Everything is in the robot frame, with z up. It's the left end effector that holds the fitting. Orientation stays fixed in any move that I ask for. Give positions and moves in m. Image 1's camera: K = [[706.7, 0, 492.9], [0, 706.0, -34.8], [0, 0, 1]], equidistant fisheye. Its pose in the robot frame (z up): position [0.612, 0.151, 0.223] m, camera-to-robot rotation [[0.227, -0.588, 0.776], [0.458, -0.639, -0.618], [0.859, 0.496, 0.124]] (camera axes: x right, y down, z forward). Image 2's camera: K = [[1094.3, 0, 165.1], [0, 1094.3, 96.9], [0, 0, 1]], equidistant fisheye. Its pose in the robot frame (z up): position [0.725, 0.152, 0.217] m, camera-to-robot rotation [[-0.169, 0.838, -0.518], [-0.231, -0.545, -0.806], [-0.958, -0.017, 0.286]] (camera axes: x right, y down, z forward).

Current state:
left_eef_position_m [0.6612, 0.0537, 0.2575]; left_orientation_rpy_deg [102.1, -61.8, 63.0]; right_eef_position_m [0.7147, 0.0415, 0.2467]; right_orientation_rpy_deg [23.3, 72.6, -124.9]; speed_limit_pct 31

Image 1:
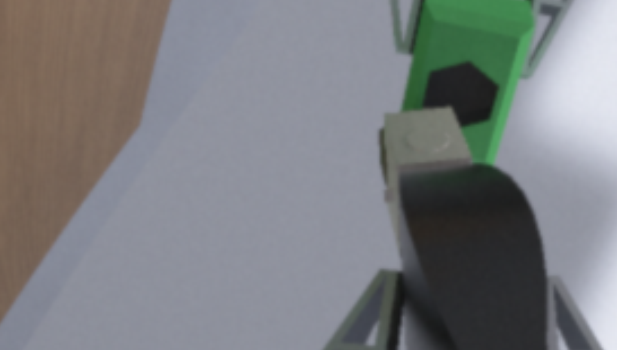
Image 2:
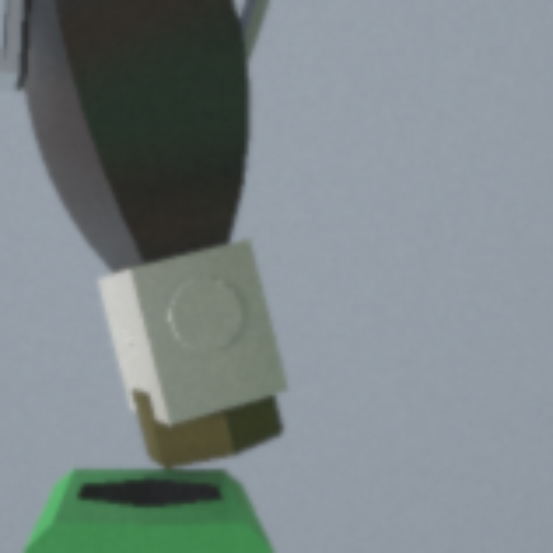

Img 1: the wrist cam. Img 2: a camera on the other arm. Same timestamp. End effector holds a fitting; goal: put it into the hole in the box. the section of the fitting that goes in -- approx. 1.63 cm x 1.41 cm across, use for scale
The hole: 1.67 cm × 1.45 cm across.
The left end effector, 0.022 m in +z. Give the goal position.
[0.6612, 0.0537, 0.2795]
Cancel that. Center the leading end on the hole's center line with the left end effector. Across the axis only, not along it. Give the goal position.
[0.6666, 0.0654, 0.2614]
